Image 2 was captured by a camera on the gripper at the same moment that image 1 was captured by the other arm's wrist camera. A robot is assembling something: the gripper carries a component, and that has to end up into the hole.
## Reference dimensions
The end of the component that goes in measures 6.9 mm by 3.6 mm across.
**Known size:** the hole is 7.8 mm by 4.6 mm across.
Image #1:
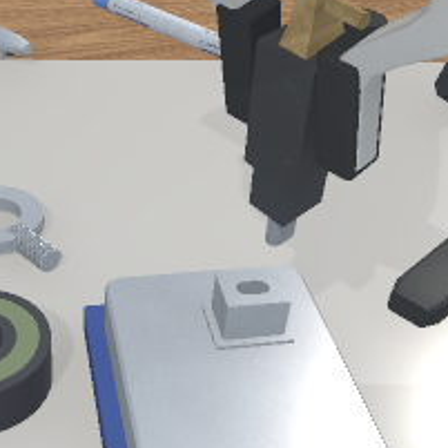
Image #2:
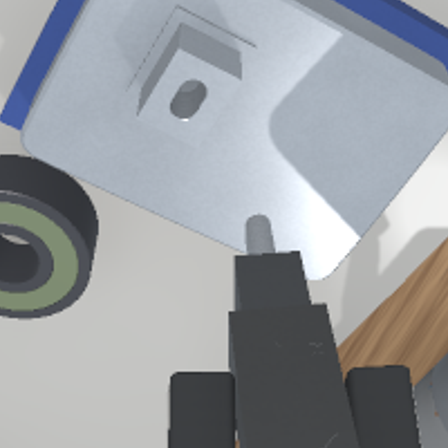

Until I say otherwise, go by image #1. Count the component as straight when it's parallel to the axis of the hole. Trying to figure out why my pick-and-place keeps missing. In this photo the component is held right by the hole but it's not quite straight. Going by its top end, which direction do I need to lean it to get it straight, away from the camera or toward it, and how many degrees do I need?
Away from the camera, 9°
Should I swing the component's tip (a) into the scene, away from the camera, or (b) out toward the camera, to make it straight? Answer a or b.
b
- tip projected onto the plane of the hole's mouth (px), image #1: [262, 326]
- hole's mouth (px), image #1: [252, 287]
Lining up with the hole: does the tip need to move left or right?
left
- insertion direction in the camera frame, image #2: [-0.03, -0.45, 0.89]
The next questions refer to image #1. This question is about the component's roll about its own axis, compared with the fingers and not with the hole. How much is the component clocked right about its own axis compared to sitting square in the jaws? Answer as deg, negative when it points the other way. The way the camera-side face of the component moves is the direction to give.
0
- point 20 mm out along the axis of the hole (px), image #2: [183, 166]
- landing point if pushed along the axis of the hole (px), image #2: [251, 140]
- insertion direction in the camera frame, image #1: [-0.07, 0.78, 0.62]
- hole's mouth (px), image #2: [188, 99]
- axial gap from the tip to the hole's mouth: 24.9 mm
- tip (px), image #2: [257, 230]
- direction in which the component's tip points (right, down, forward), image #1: [-0.02, 0.67, 0.74]
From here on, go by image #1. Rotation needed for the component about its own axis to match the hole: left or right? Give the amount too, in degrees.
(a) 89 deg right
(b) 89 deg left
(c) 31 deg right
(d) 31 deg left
d
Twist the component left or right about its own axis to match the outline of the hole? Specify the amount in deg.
31 deg left
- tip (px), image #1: [279, 236]
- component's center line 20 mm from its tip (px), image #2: [276, 340]
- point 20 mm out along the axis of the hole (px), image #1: [264, 217]
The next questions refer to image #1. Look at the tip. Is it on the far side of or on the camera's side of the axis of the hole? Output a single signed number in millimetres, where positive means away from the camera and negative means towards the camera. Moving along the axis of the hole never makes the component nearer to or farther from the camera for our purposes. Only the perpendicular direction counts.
-12.7
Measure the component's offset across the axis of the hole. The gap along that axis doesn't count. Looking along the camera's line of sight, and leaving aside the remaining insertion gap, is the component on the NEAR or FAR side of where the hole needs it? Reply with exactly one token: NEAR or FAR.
NEAR
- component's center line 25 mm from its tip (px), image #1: [295, 139]
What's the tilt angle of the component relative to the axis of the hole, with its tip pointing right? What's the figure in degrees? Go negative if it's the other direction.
+1
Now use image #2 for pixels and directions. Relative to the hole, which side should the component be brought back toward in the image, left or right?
Left
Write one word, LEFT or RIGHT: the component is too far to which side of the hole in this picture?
RIGHT
